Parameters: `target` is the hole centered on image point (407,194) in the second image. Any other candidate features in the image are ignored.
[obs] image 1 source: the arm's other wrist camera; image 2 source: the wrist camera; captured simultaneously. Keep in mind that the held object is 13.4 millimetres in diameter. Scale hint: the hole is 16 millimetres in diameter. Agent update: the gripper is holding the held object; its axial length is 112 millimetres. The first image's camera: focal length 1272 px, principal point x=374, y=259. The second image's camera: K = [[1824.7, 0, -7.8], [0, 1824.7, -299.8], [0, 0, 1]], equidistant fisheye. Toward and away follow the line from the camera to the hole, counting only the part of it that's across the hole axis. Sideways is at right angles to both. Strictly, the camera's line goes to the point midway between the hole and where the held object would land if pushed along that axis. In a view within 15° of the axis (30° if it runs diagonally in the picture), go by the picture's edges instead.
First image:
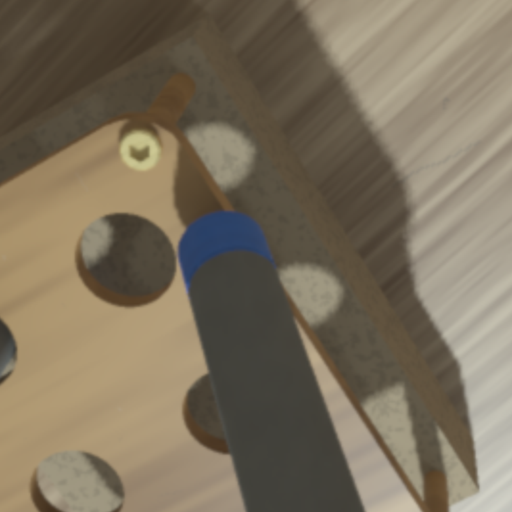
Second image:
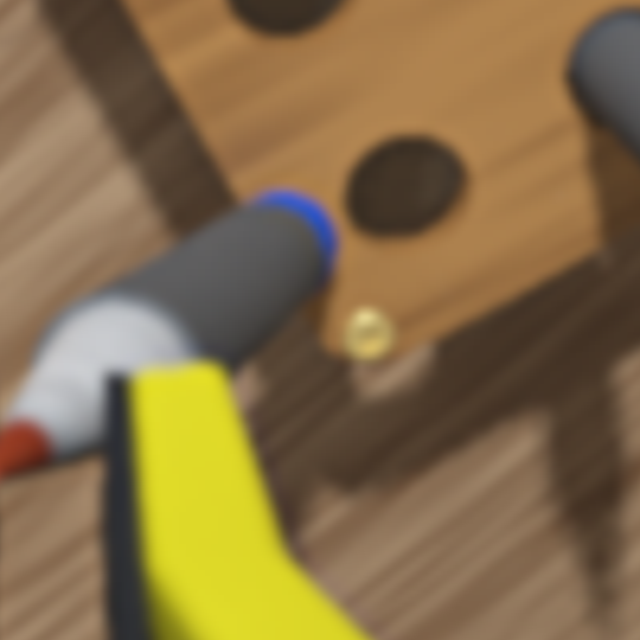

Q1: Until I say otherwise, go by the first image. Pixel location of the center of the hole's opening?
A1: x=125, y=260
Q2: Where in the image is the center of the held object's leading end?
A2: x=220, y=244
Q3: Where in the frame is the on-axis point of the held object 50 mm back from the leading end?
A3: x=294, y=478
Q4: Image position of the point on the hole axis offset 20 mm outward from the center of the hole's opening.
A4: x=97, y=313
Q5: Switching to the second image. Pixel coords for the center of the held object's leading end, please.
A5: x=283, y=246
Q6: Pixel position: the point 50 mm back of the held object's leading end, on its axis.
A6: x=197, y=314
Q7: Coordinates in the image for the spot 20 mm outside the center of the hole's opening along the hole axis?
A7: x=441, y=258
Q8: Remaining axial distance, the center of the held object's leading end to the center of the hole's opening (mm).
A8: 4 mm
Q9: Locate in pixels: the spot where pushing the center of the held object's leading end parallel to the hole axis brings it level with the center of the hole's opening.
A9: x=278, y=232
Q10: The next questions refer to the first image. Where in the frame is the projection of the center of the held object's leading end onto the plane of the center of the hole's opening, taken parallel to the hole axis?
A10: x=224, y=234
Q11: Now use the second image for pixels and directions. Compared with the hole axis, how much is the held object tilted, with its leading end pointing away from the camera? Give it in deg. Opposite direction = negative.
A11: 21
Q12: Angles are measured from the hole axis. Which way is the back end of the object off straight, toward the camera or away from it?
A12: Toward the camera, by 21°.
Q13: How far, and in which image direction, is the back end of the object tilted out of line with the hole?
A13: 9° to the left
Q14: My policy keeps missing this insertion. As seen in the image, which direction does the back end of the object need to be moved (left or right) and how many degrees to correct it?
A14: Right, 9 degrees
